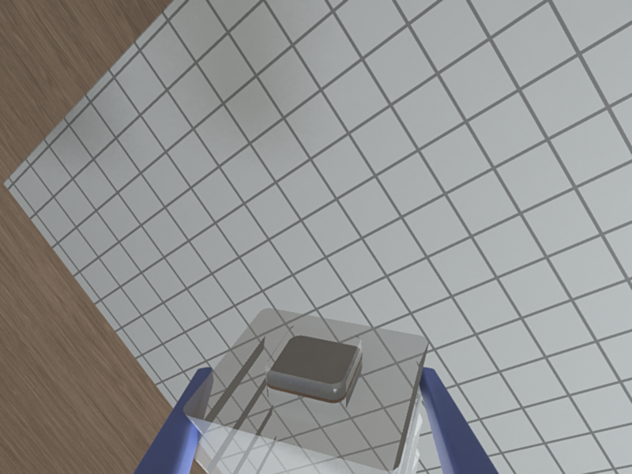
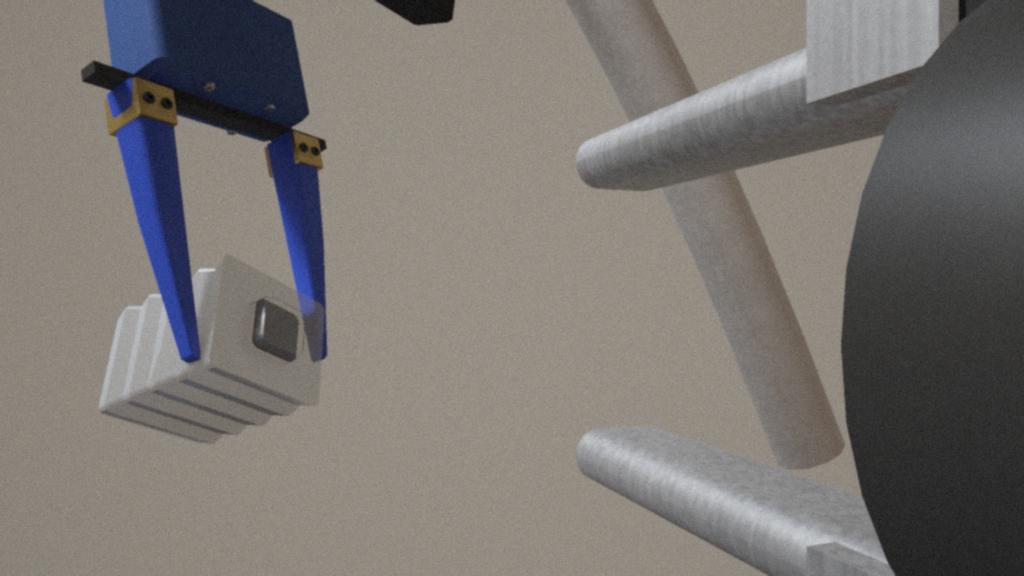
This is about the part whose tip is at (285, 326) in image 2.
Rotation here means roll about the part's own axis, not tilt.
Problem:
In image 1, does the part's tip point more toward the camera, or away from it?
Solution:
Toward
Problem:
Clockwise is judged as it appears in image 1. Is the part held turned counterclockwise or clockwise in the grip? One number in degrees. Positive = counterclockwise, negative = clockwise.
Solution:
-20
